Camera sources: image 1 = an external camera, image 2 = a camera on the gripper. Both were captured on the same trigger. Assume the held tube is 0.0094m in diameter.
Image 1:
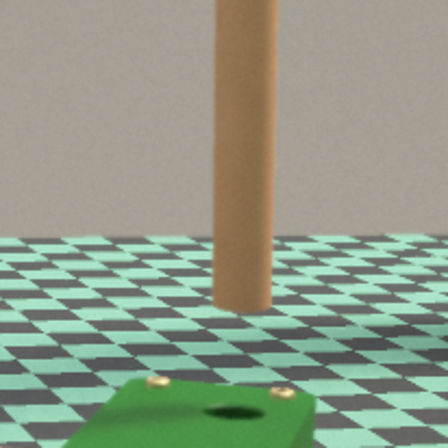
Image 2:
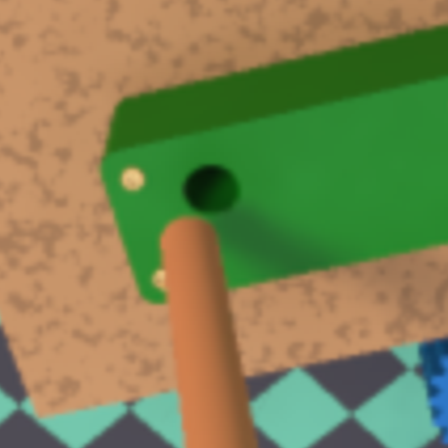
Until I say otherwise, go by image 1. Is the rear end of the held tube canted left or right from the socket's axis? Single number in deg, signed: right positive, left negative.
-2.4
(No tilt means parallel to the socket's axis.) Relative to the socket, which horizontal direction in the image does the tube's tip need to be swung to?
Left
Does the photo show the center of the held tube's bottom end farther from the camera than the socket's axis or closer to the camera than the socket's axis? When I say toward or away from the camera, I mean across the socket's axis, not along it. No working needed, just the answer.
farther
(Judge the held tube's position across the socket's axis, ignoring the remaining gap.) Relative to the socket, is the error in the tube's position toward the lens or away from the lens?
Away from the lens
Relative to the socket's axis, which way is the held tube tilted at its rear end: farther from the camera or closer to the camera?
closer
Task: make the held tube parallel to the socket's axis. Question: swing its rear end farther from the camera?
yes
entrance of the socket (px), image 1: (233, 411)
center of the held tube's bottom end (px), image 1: (241, 304)
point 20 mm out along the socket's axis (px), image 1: (241, 287)
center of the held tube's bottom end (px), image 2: (189, 241)
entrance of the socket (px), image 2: (211, 190)
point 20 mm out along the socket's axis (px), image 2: (207, 245)
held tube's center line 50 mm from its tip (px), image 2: (217, 421)
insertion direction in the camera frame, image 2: [0.02, -0.43, 0.90]
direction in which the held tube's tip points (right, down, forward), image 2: [-0.10, -0.43, 0.90]
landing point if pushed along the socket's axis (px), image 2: (193, 196)
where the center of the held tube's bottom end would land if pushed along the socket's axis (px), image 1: (235, 406)
